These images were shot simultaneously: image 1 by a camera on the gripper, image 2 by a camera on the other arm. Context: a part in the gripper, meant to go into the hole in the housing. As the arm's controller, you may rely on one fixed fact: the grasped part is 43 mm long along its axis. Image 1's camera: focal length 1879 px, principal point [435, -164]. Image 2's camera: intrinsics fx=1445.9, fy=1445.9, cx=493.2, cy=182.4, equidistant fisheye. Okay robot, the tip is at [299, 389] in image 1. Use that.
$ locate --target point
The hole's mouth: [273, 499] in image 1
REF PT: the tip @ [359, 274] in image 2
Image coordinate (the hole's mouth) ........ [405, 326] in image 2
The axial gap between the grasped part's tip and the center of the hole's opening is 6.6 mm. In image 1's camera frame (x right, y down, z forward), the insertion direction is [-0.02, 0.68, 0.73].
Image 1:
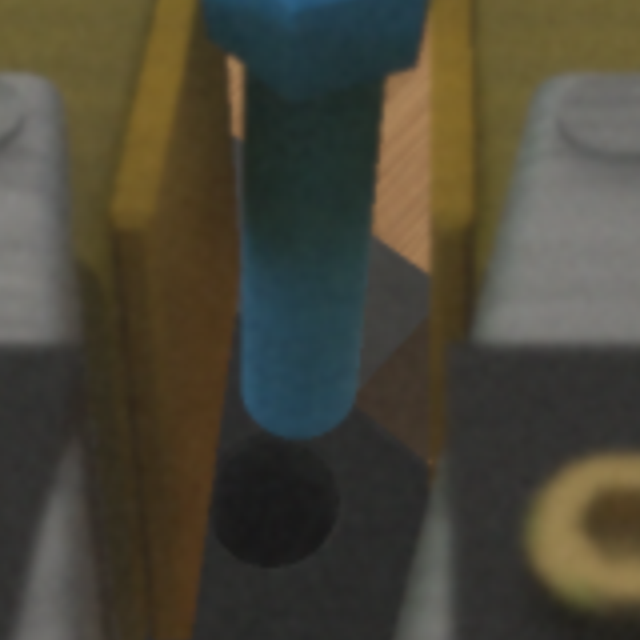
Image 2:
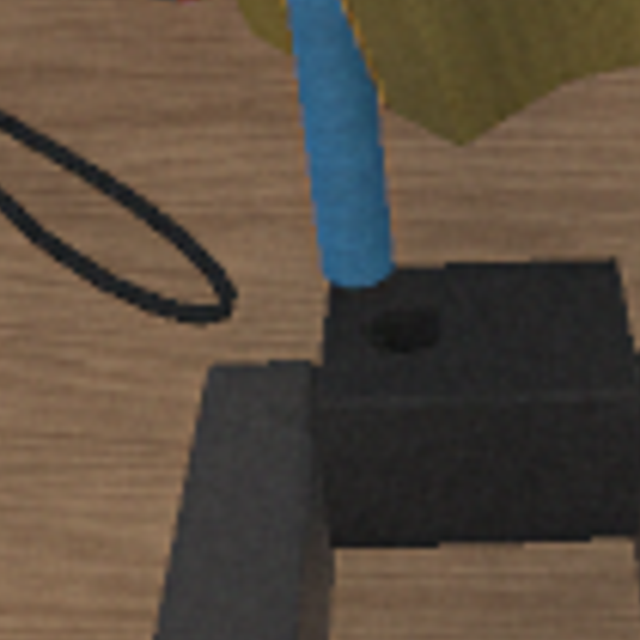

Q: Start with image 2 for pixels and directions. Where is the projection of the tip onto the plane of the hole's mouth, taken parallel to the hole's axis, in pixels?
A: [364, 334]
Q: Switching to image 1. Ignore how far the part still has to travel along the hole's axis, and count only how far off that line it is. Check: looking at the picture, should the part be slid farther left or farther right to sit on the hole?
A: Farther left
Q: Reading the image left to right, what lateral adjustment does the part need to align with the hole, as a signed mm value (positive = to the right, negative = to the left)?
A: -2.0 mm
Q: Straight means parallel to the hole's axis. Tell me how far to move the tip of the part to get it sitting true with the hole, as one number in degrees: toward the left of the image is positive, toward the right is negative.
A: -3°
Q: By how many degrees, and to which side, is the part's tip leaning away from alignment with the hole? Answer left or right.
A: 3 degrees, left
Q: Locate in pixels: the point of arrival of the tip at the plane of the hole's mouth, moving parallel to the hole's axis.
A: [302, 441]
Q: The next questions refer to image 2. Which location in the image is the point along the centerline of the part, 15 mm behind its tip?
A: [341, 123]
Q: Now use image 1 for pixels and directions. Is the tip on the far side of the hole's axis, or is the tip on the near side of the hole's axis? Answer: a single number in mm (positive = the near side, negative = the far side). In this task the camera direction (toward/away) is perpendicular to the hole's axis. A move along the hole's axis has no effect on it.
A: -3.4
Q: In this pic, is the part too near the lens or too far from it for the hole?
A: Too far
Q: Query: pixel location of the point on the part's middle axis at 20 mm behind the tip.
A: [308, 202]
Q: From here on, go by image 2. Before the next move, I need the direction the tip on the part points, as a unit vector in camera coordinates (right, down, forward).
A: [0.06, 0.90, 0.44]
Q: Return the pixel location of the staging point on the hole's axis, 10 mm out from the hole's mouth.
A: [398, 234]
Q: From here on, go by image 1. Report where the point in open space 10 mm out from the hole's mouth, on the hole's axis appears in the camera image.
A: [266, 422]
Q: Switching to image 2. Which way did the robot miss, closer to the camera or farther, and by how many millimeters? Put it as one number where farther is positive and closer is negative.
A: -0.9 mm
